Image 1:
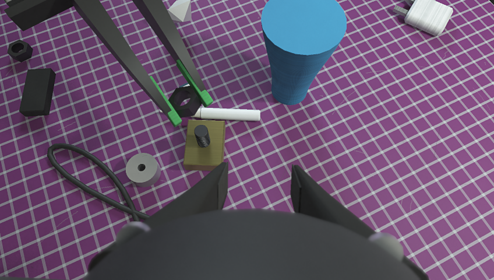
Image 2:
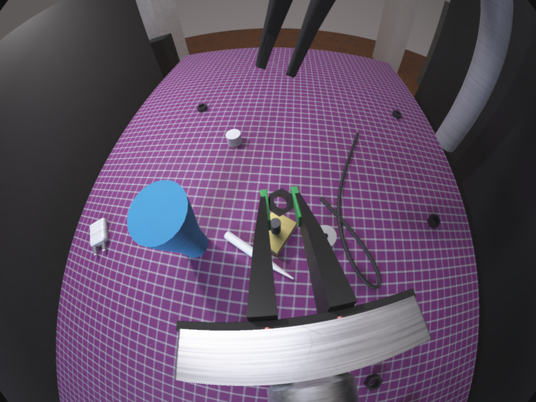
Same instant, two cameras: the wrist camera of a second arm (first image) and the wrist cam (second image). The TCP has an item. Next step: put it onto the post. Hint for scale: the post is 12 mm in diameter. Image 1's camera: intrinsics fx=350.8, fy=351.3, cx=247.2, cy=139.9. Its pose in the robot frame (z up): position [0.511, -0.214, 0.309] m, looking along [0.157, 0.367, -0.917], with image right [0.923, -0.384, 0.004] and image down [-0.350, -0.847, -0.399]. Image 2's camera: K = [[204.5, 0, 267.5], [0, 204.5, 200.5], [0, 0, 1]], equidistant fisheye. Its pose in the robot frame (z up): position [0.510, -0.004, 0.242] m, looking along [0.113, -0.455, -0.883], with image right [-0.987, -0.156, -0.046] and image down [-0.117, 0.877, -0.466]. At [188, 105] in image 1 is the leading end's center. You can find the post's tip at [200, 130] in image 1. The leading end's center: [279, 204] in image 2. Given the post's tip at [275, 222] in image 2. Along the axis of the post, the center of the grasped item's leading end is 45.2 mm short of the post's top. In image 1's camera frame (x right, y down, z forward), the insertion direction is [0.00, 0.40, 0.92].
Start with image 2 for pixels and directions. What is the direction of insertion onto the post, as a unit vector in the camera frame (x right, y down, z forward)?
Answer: [0.05, 0.47, 0.88]

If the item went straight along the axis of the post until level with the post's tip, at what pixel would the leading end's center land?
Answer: [279, 223]

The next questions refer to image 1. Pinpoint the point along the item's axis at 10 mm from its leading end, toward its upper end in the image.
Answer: [182, 98]

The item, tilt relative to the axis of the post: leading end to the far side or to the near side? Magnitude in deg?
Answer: Near side, 8.9°

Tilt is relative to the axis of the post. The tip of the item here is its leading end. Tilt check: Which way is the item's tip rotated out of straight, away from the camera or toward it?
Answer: The tip is rotated 8.9° toward the camera.

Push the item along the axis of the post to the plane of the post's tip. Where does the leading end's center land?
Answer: [196, 132]

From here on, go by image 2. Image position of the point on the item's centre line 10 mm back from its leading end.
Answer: [281, 200]

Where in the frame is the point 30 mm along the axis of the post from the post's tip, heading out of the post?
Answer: [275, 210]

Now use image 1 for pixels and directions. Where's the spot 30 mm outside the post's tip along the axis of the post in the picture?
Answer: [196, 114]

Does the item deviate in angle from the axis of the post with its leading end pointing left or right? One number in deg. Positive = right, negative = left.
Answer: +13.5
